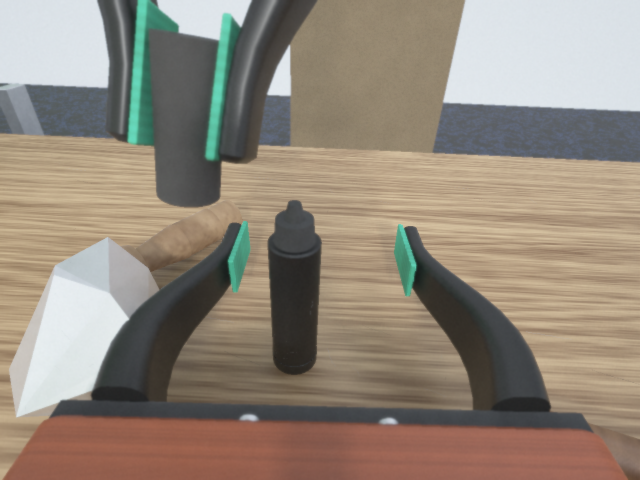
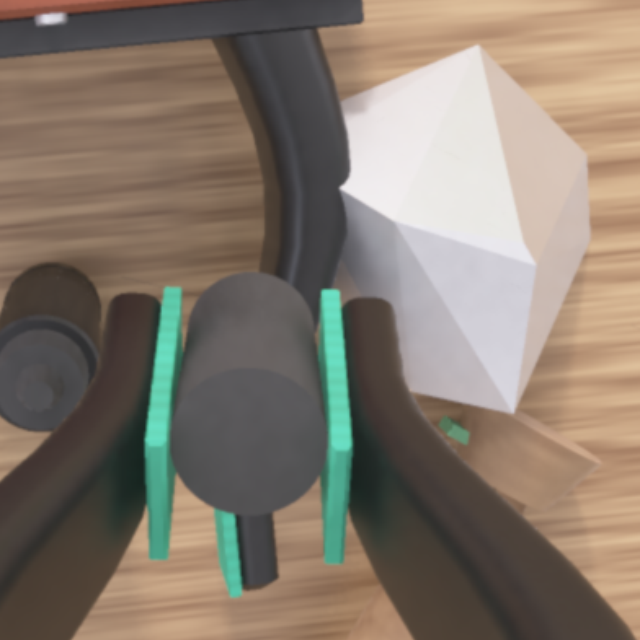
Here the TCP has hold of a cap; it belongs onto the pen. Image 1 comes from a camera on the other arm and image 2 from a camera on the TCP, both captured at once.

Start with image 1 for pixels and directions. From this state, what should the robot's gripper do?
Tilt the cap's back end 8 degrees to the left and 4 degrees nearer to the camera, pivoting on its leading end. Shift the cap 31.0 mm to the right. Then guide it straight on.
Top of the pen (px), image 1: x=294, y=203
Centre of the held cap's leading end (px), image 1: x=189, y=195
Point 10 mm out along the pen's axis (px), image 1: x=294, y=173
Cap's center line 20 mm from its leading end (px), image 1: x=189, y=125
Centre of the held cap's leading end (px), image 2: x=250, y=332
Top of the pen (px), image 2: x=38, y=396
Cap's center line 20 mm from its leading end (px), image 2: x=249, y=380
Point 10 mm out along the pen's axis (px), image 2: x=35, y=412
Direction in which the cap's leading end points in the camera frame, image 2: [0.02, -0.31, 0.95]
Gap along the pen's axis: 4.7 mm
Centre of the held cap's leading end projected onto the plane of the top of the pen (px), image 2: x=247, y=326
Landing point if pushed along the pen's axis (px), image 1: x=191, y=209

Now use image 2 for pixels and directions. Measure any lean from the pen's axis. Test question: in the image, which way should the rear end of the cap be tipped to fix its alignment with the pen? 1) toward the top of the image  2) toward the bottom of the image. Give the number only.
1

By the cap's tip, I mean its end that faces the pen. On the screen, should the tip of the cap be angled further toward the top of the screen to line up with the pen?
No
